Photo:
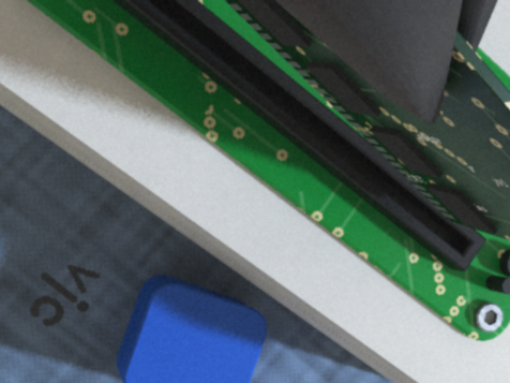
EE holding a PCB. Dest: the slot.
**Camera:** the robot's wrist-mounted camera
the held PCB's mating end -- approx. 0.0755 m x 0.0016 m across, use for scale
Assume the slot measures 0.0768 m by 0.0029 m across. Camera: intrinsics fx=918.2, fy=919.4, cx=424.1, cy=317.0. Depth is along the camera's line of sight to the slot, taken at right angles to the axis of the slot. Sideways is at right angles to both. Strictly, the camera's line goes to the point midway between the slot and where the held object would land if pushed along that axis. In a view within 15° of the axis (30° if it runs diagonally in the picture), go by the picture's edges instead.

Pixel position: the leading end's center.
x=302, y=70
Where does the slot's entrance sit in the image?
x=308, y=119
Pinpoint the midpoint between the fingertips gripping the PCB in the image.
x=424, y=91
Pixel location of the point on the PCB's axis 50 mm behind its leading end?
x=468, y=84
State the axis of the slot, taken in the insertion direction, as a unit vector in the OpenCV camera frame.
[-0.37, -0.12, 0.92]
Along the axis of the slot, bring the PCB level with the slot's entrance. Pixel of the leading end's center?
x=281, y=80
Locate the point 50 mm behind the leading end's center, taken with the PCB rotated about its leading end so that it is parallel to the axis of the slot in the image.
x=419, y=12
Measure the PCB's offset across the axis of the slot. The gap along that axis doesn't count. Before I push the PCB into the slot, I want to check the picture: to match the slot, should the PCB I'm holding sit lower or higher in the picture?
lower
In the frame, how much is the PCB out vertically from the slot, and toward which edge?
7.7 mm, toward the top edge
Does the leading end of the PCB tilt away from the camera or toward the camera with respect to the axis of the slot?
Toward
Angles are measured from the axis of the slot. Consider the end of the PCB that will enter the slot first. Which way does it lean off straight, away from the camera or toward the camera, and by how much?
Toward the camera, 3.7°
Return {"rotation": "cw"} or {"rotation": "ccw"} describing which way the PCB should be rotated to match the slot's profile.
{"rotation": "ccw"}
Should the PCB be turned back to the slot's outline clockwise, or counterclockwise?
counterclockwise
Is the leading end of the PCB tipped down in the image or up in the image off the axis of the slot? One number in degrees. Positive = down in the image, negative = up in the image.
-10.3
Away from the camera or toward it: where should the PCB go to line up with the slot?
Away from it
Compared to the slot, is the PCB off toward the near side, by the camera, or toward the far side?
Toward the near side, 2.1 mm.
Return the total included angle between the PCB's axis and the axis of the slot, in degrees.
11.0 degrees
